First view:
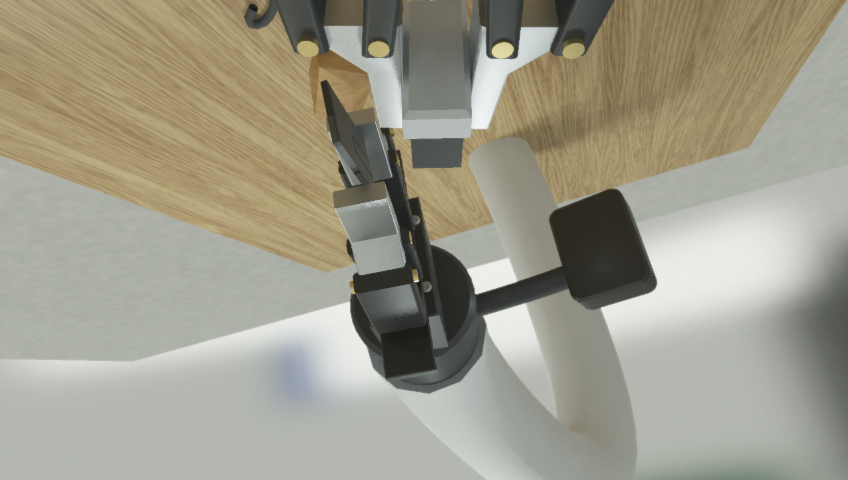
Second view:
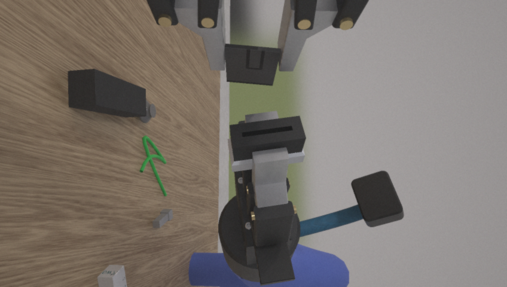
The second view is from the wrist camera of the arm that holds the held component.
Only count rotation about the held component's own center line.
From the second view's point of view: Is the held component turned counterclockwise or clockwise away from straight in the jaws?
clockwise
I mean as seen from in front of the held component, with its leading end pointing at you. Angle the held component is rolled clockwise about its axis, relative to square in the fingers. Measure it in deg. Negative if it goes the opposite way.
-5
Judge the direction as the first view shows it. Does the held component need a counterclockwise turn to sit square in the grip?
no
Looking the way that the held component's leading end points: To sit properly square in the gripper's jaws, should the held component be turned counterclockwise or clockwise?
counterclockwise
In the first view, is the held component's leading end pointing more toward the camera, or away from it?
toward
